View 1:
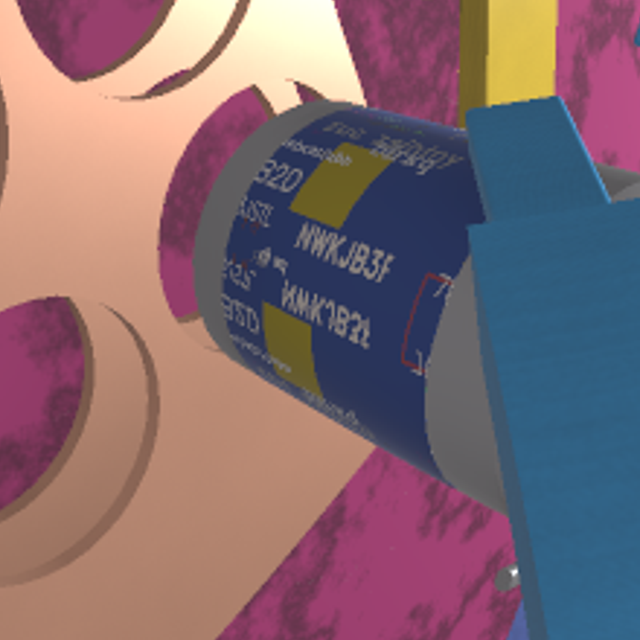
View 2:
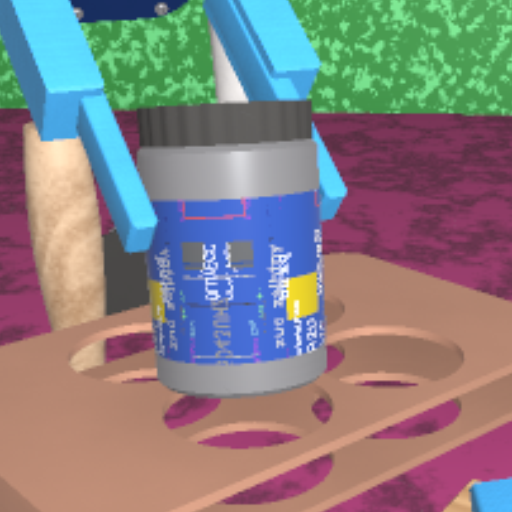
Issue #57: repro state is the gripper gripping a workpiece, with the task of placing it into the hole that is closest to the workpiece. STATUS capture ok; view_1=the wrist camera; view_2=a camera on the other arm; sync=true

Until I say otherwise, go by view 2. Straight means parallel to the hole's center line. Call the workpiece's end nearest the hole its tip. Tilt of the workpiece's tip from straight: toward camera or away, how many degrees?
Toward, 9.5°
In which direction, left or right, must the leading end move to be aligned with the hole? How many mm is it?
right, 1.2 mm
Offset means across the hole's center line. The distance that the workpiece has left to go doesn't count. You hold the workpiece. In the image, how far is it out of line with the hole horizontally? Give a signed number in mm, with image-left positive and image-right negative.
+1.2 mm
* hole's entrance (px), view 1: (265, 219)
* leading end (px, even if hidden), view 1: (307, 238)
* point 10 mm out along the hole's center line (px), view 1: (301, 230)
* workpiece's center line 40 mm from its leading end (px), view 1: (450, 296)
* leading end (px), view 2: (242, 375)
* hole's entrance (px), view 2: (247, 407)
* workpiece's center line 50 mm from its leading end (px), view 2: (232, 231)
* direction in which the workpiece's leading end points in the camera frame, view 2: [0.05, 0.96, 0.29]
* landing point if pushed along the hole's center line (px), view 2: (244, 406)
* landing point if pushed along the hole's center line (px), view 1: (264, 225)
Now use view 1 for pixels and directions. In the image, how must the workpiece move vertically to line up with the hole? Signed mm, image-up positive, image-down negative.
+1.2 mm
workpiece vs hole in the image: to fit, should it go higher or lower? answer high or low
high
